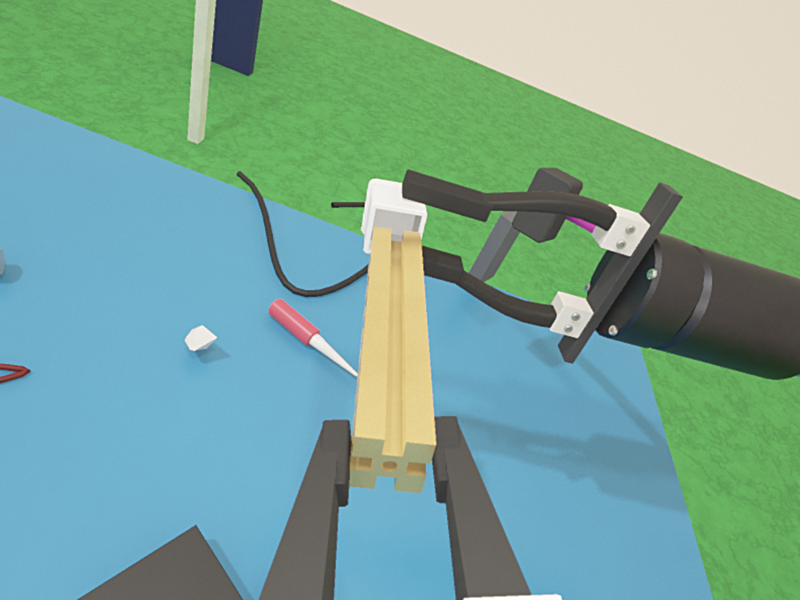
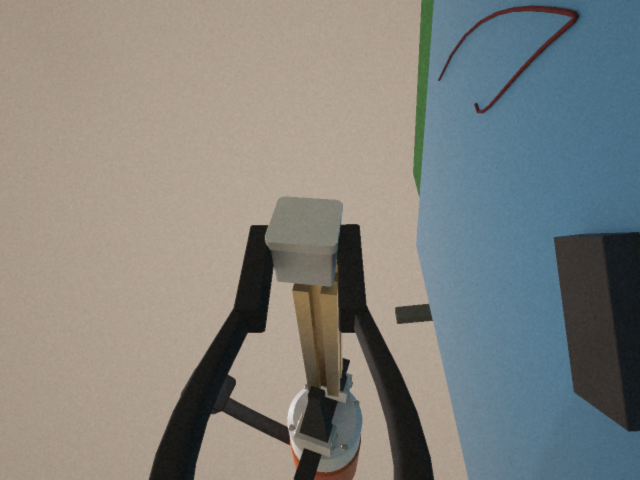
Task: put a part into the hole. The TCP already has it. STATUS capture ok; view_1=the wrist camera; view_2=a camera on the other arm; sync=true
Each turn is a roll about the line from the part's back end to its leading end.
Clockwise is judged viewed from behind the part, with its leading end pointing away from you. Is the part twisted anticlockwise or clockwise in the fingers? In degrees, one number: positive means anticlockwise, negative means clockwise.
-9
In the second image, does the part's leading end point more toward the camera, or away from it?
Toward
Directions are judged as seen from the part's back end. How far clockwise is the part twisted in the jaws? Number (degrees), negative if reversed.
+9
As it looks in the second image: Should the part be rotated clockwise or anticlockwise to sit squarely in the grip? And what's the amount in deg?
Clockwise, 9 deg
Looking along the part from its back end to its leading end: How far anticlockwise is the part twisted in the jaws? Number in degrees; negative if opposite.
-9
